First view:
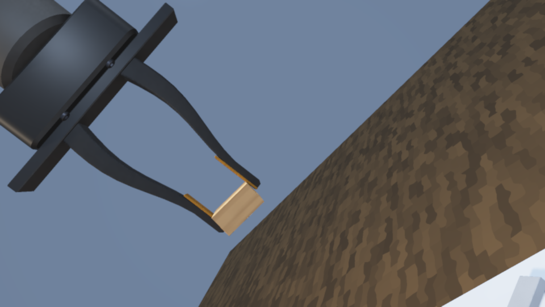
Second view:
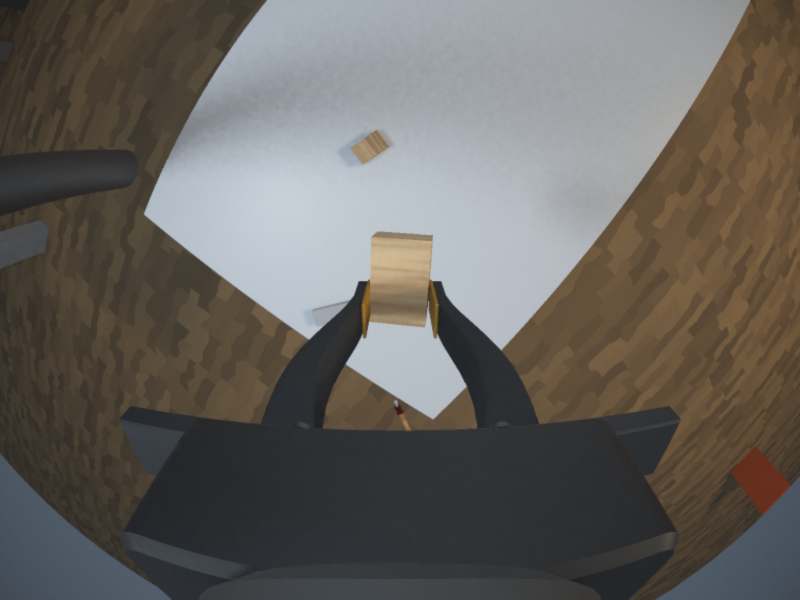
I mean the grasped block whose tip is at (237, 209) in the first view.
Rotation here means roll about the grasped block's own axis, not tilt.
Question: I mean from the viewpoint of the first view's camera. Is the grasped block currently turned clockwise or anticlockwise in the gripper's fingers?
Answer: Clockwise

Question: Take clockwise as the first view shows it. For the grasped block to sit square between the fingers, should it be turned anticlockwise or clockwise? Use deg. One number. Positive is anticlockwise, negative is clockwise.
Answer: +8

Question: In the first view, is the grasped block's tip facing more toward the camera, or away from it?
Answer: Toward

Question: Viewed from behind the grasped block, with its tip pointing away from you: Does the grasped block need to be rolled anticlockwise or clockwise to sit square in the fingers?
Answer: Clockwise

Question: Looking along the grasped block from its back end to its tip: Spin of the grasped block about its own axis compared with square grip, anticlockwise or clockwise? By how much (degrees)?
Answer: 8° anticlockwise
